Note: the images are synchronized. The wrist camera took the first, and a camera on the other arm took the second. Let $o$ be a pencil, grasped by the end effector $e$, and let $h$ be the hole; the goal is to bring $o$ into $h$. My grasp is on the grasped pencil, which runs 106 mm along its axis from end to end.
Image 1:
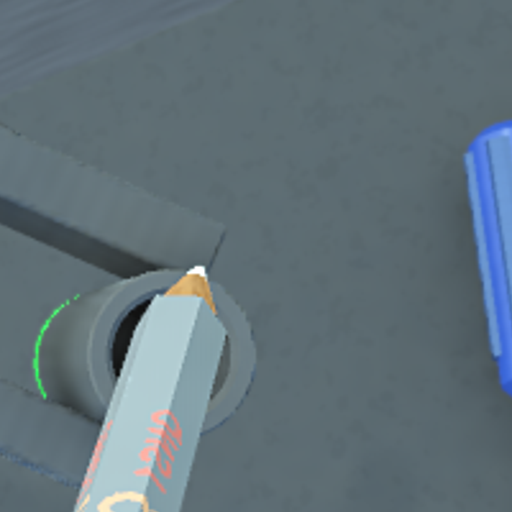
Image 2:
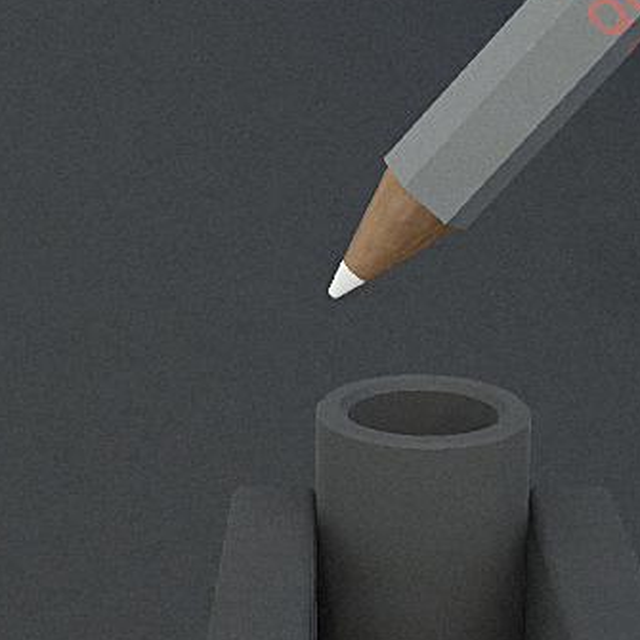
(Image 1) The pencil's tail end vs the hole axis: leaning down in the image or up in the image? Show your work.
Leading end at [199, 269]
30 mm back along its center line: [152, 422]
If it were straight, that would be at [272, 247]
The difference has a component of 172.7 px down in the image
At about 10.19 px/mm, that's 172.7 / 10.19 = 16.9 mm
Its tail end leans asin(16.9 / 30) = 34° that way, so its leading end points up in the image
Answer: down
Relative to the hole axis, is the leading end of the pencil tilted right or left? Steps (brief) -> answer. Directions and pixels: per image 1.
Leading end at [199, 269]
30 mm back along its center line: [152, 422]
If it were straight, that would be at [272, 247]
The difference has a component of 102.1 px left
At about 10.04 px/mm, that's 102.1 / 10.04 = 10.2 mm
Its tail end leans asin(10.2 / 30) = 20° that way, so its leading end points right
Answer: right
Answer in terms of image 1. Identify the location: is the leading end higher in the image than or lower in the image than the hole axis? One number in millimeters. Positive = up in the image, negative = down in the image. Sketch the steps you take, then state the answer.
Leading end at [199, 269], hole at [173, 355]
Gap along the axis ≈ 11.9 mm
Pushed straight in, it lands at [175, 276]
Its miss has a component of 78.3 px up in the image
Scale that way ≈ 8.38 px/mm
Offset = 78.3 / 8.38 = 9.3 mm
Answer: 9.3
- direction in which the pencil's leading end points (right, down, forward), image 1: [0.28, -0.55, 0.79]
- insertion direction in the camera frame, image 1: [-0.07, 0.02, 1.00]
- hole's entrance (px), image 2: [423, 406]
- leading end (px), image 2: [332, 294]
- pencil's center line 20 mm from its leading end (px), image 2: [480, 133]
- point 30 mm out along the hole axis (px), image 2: [427, 93]
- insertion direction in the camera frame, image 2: [0.00, 0.98, 0.18]
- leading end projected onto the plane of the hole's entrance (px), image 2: [332, 418]
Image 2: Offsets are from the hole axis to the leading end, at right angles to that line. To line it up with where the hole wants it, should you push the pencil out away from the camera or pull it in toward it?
Push out
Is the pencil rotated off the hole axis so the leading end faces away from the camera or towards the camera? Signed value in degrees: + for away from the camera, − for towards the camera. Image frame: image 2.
5
